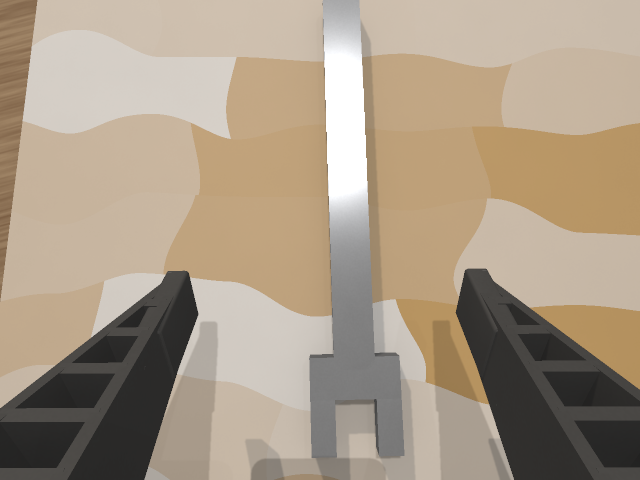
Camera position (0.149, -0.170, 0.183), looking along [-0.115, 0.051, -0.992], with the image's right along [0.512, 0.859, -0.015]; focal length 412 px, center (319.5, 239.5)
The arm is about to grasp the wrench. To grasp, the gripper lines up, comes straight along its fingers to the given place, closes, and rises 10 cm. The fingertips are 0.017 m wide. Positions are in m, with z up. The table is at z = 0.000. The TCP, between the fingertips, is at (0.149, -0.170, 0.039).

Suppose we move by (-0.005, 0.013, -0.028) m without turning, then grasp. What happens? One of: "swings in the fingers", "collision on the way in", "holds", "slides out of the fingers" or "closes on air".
holds

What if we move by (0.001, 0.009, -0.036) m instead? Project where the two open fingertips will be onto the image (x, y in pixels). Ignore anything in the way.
(239, 284) and (450, 283)

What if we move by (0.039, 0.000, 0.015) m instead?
(240, 405) and (547, 404)
